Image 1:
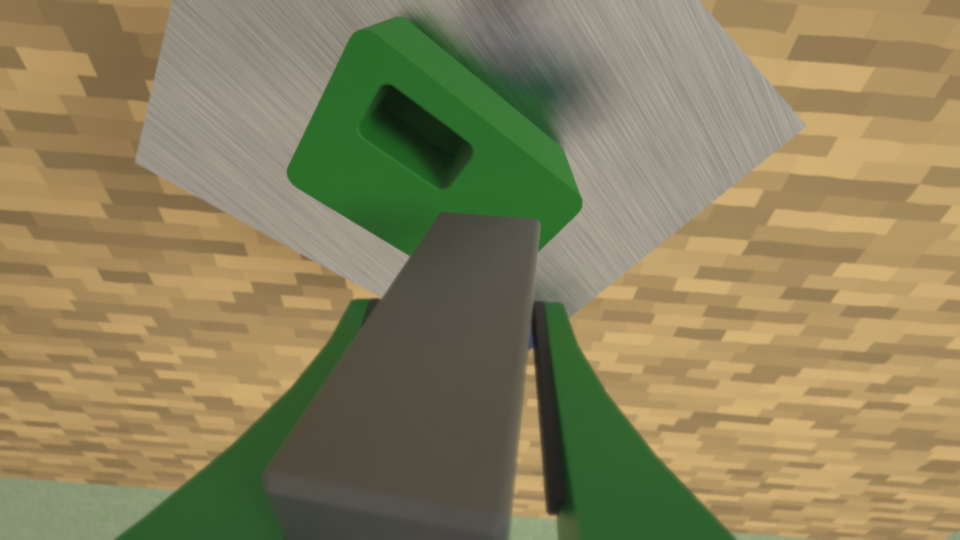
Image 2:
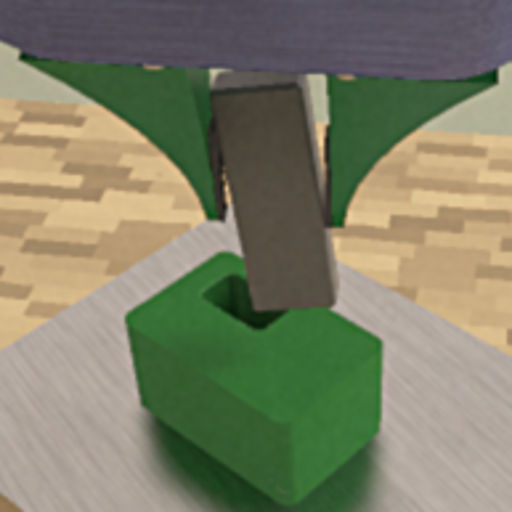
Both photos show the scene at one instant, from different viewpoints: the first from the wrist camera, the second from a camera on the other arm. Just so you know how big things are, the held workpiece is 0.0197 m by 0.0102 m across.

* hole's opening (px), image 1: x=415, y=141
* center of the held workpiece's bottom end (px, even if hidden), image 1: x=488, y=237
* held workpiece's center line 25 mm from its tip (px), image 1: x=462, y=312
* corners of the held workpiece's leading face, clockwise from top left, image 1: x=444, y=214, x=535, y=221, x=532, y=259, x=445, y=251
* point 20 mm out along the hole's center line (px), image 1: x=395, y=181
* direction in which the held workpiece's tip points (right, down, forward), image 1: [0.17, -0.50, 0.85]
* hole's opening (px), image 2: x=244, y=300
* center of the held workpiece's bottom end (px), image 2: x=297, y=299
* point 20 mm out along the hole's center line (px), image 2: x=239, y=237
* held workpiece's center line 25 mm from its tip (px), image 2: x=280, y=206
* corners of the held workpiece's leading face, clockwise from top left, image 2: x=263, y=291, x=336, y=287, x=333, y=307, x=258, y=311
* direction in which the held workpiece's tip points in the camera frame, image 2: [0.13, 0.76, 0.64]
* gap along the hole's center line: 14 mm
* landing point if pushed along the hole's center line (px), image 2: x=299, y=341
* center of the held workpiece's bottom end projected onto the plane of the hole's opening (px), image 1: x=490, y=205
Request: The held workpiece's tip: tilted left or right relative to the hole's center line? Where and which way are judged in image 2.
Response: right
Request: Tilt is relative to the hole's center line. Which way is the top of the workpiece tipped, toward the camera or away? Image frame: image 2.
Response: away
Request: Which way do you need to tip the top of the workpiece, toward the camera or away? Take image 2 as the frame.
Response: toward
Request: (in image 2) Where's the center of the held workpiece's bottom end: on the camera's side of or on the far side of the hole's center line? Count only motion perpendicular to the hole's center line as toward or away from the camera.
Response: camera's side
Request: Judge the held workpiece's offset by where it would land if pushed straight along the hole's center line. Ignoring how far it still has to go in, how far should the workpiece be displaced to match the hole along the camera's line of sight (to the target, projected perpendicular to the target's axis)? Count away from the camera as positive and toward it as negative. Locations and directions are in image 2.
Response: +17 mm
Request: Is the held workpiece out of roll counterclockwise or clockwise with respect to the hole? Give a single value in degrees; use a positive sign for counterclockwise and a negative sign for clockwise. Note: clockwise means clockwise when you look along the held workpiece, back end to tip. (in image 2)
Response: 37
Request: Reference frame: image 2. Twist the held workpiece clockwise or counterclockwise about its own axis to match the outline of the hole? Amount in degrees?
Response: 37° clockwise
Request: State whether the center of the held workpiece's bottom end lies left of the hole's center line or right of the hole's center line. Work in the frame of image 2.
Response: right
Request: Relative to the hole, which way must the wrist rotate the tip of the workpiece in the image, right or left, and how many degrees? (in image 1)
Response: Left, 9 degrees
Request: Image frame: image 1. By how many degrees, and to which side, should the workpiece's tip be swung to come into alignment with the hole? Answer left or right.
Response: 9 degrees, left
